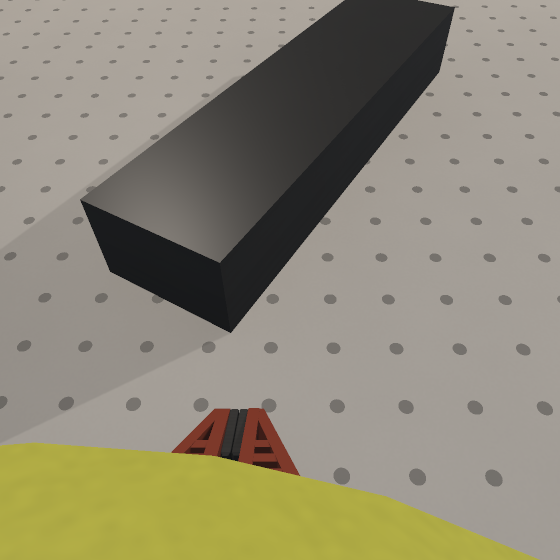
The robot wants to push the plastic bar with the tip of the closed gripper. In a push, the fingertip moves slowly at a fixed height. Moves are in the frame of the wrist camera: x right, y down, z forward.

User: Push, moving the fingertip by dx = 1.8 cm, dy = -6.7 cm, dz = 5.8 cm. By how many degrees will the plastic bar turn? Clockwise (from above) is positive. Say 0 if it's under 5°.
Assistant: 10

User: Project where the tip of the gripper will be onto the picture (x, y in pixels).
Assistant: (308, 167)

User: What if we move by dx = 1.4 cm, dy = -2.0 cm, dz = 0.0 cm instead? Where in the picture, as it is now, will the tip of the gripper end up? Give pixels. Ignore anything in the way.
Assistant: (302, 326)
